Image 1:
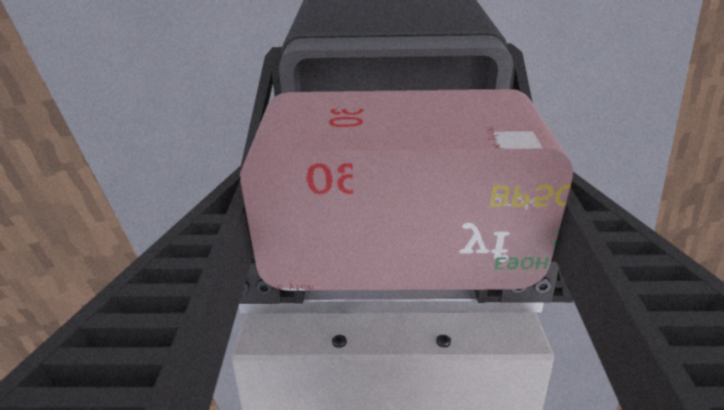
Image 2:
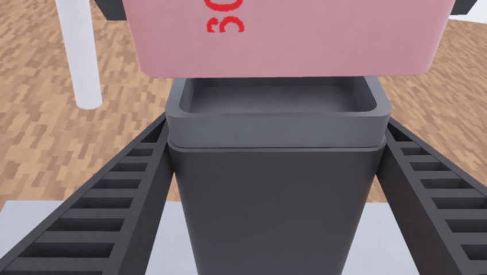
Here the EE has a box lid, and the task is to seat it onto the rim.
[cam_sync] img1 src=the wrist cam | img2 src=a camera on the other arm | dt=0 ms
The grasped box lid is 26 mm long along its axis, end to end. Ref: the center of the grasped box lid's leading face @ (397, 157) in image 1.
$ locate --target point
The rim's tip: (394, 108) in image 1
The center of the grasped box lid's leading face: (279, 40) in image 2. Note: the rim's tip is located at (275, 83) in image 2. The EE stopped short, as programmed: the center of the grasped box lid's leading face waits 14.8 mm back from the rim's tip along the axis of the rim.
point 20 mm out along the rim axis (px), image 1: (398, 146)
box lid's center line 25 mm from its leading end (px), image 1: (403, 222)
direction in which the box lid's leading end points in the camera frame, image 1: [0.01, -0.57, 0.82]
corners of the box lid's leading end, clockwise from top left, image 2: (165, 15), (387, 11), (440, 76), (132, 79)
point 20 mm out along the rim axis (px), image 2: (278, 8)
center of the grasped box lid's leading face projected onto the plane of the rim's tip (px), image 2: (276, 94)
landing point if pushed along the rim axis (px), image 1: (394, 129)
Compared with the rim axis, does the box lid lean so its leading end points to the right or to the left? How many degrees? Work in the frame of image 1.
0°
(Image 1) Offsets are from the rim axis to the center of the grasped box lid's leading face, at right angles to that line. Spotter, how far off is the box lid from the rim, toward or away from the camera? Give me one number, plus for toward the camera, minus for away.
-6 mm
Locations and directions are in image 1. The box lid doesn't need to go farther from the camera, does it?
No, it doesn't.
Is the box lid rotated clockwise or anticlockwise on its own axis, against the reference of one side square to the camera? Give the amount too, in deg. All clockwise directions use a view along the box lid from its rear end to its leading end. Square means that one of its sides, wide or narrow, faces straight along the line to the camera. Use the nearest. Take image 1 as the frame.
clockwise, 6°
